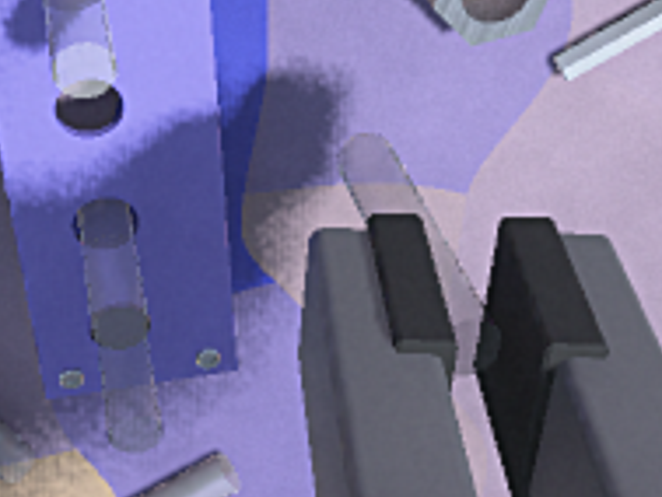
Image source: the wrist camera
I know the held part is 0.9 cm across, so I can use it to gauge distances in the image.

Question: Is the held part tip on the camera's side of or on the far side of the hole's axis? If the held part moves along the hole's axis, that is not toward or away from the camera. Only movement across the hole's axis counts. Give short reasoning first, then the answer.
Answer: Leading end at [363, 155], hole at [89, 108]
Gap along the axis ≈ 16.2 mm
Pushed straight in, it lands at [339, 98]
Its miss has a component of 58.8 px away from the camera
Scale that way ≈ 5.02 px/mm
Offset = 58.8 / 5.02 = 11.7 mm
Answer: far side
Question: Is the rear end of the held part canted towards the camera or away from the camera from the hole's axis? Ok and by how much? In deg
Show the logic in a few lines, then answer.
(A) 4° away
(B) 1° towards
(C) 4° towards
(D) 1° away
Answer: If it were straight, the held part would be seen about 39° from end-on
It's seen about 35° from end-on
Its rear end leans 39 - 35 = 4° towards the camera, so its leading end points away from the camera
Answer: C
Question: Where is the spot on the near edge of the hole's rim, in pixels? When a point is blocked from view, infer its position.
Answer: [79, 80]
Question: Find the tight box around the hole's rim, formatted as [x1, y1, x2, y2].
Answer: [54, 79, 124, 137]
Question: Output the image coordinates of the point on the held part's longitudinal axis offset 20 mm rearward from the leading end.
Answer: [401, 225]
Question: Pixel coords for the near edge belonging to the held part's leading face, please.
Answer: [358, 134]
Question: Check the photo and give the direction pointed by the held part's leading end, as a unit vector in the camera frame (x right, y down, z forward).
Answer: [-0.14, -0.48, 0.86]
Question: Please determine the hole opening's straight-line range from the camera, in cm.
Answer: 22.4 cm
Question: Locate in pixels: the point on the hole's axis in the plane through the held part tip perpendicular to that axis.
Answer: [98, 167]
